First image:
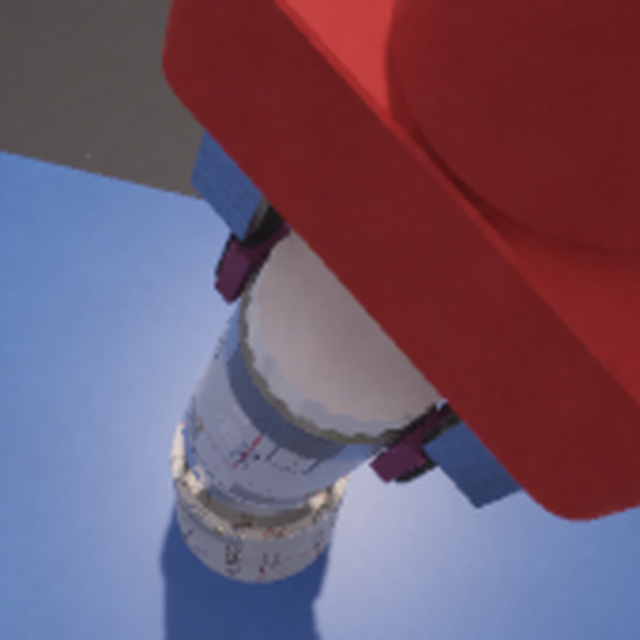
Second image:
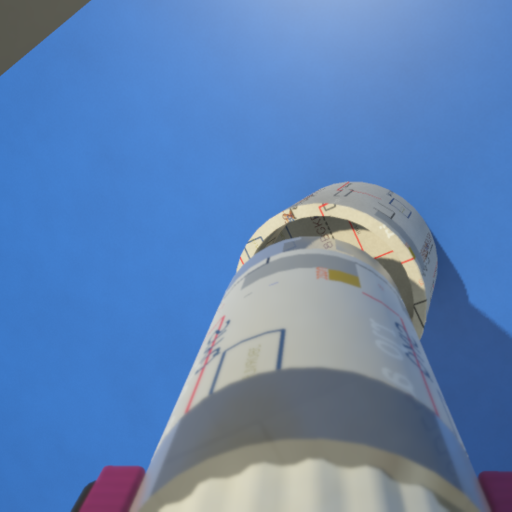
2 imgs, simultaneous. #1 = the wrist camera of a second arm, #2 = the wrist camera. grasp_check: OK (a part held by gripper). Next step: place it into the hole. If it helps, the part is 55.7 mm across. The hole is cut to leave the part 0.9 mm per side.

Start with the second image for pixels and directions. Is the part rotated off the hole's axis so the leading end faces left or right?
left
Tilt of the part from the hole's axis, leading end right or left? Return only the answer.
left
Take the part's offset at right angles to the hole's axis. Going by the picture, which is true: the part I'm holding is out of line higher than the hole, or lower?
lower
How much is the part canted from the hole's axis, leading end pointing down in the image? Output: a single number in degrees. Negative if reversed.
0
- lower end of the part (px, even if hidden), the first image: [259, 437]
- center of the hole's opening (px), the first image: [260, 455]
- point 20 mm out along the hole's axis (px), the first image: [262, 430]
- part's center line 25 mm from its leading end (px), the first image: [277, 417]
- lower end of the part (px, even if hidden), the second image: [312, 323]
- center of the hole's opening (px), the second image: [325, 301]
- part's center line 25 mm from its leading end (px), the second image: [311, 361]
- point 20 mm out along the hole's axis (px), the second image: [308, 324]
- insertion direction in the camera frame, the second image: [0.29, -0.23, 0.93]
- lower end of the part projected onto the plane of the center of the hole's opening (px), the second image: [325, 304]
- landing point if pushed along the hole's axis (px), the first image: [258, 457]
